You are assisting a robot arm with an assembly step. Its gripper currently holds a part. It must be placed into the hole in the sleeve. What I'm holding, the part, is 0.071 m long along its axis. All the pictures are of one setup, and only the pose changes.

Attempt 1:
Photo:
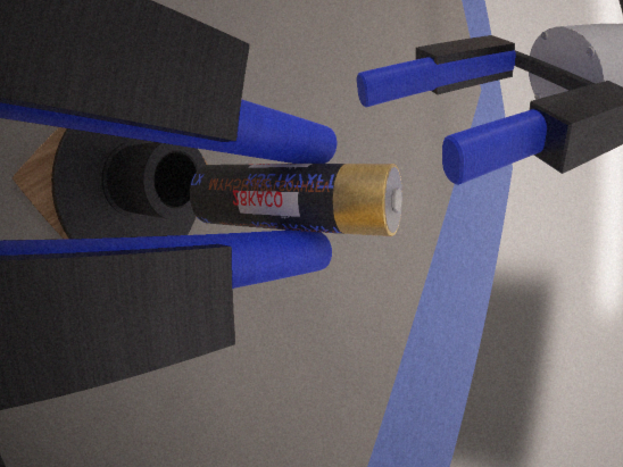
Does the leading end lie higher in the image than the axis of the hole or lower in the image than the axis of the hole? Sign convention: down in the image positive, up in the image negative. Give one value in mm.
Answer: +5.1
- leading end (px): (208, 193)

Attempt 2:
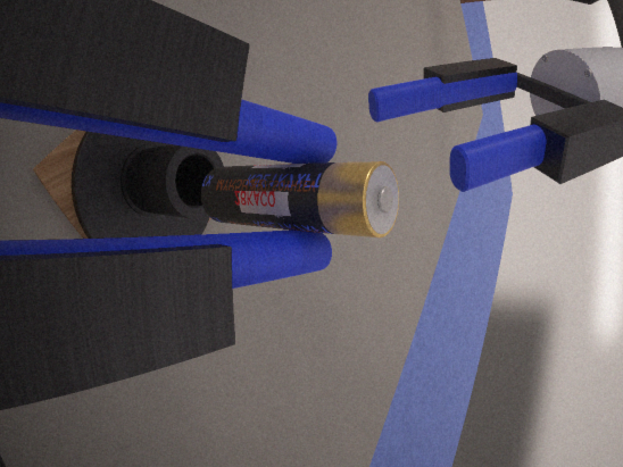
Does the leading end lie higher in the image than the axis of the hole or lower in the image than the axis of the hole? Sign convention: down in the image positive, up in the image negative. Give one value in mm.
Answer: +5.4
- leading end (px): (222, 194)

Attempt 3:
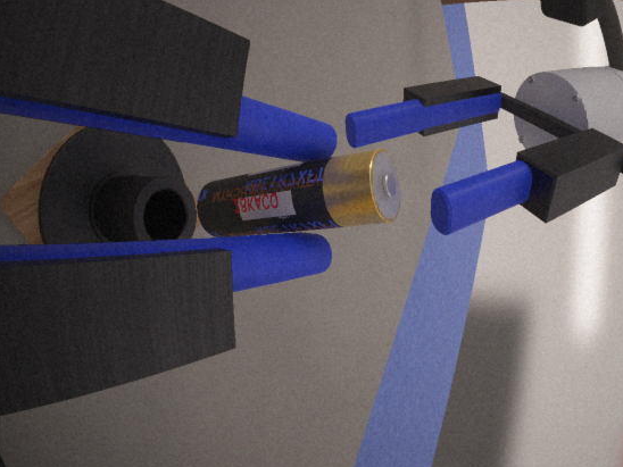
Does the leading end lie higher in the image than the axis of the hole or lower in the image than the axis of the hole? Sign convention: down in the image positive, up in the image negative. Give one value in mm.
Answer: -5.4
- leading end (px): (217, 209)

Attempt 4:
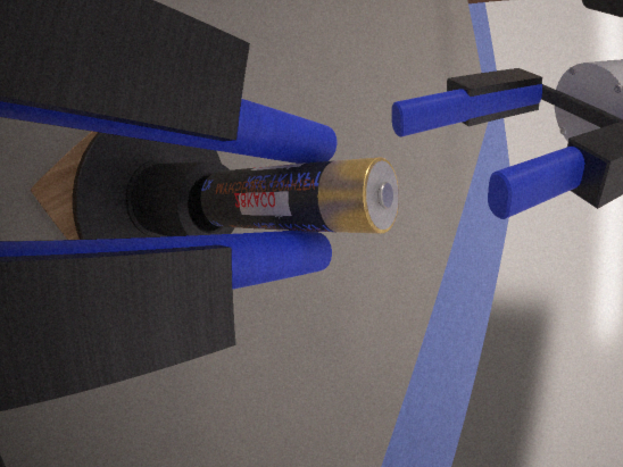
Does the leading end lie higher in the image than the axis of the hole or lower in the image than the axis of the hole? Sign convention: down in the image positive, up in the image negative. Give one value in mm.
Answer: -2.0
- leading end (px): (222, 198)
